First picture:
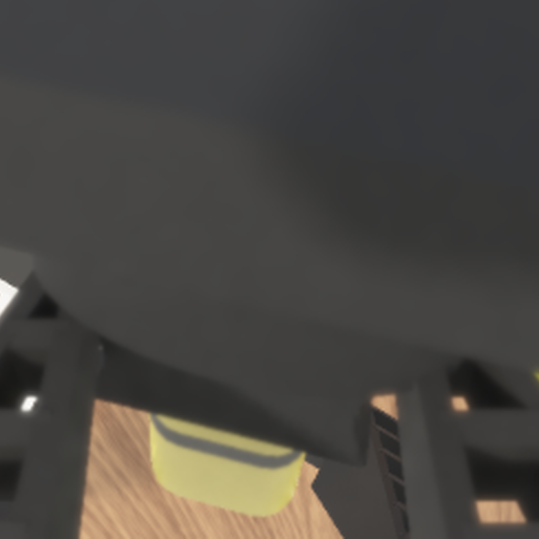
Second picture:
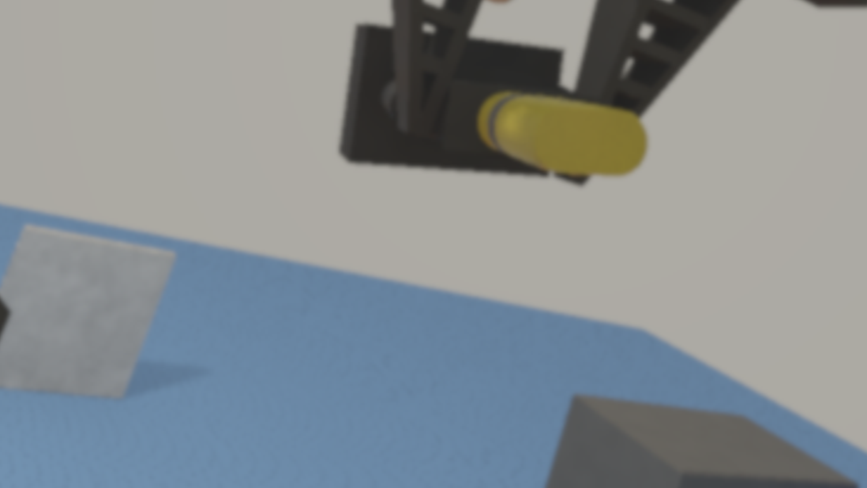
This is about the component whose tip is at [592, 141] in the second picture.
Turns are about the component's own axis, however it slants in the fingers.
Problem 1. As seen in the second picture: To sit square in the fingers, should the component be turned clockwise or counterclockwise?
Clockwise

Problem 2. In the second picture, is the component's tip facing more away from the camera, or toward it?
Toward
